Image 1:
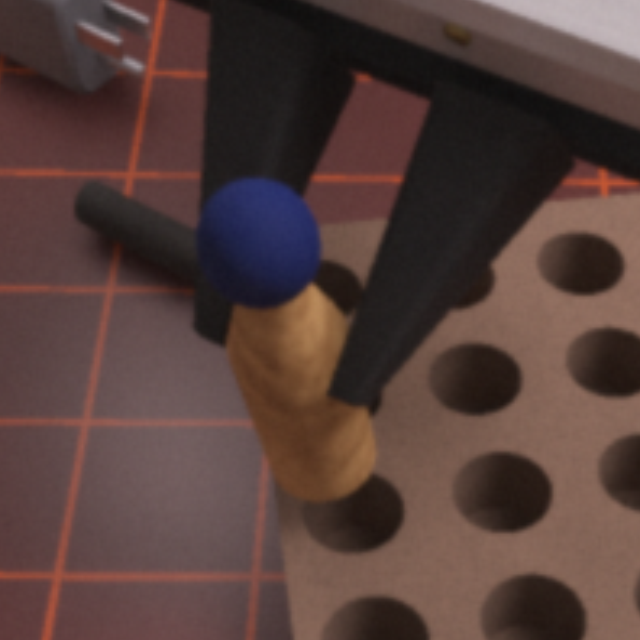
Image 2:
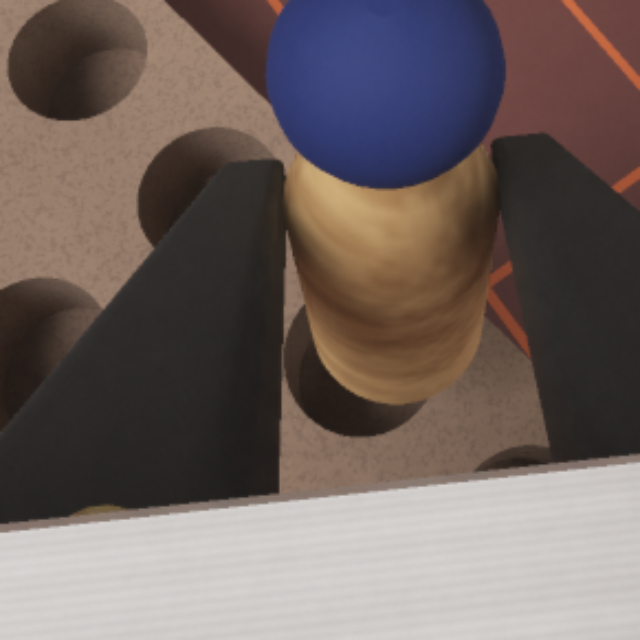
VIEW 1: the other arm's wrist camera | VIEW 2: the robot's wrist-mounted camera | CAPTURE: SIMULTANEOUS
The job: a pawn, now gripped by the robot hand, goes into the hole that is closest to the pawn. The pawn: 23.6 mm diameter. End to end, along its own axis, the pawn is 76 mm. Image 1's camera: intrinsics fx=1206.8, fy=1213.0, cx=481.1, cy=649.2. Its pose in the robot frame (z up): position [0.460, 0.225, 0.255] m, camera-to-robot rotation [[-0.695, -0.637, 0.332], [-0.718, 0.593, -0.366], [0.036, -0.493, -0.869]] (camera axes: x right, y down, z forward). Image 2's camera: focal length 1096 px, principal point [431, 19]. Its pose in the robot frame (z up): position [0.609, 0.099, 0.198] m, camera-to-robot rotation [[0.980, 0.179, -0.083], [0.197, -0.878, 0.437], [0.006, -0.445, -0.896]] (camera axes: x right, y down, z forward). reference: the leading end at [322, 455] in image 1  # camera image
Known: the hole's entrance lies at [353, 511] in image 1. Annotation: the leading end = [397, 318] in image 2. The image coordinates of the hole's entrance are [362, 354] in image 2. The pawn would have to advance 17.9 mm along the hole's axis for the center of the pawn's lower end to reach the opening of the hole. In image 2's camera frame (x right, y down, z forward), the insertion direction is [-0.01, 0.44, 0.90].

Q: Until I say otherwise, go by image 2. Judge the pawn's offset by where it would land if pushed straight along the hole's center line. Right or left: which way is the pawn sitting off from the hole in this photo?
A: right

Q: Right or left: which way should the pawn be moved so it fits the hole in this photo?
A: left

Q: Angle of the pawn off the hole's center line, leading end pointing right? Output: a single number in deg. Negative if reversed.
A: 0

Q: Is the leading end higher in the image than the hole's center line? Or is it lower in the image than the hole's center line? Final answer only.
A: Higher

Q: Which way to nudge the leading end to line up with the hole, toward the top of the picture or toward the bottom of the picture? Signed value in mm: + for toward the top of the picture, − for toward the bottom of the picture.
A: -1.9

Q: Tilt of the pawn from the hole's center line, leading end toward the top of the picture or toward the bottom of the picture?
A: Down

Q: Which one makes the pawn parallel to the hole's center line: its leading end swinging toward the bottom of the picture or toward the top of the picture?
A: Up
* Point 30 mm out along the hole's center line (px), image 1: [345, 426]
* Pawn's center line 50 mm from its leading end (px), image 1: [277, 306]
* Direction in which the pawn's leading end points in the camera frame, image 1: [0.04, 0.39, 0.92]
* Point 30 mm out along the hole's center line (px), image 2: [350, 314]
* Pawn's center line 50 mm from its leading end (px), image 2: [389, 151]
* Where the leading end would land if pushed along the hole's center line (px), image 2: [400, 341]
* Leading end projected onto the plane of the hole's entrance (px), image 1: [328, 504]

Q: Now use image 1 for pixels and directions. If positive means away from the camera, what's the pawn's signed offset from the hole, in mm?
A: +2.5 mm

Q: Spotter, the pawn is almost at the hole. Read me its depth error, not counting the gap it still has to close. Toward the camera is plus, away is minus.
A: -2.5 mm
